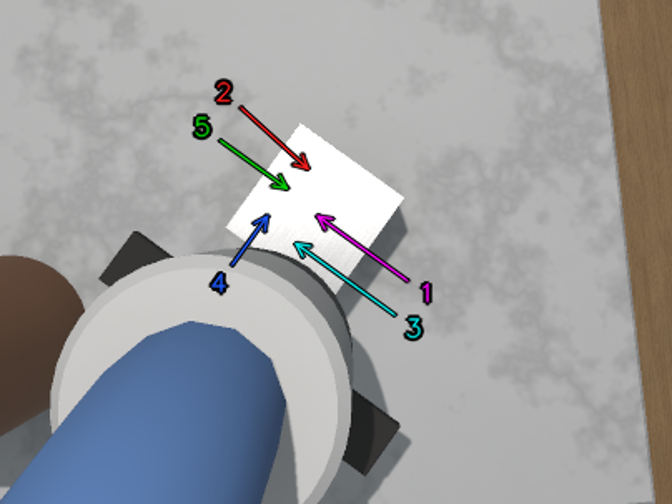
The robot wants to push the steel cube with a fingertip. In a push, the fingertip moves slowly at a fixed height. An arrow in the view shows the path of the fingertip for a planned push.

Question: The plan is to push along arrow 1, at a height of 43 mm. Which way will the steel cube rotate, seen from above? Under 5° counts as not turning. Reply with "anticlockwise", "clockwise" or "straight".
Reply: straight
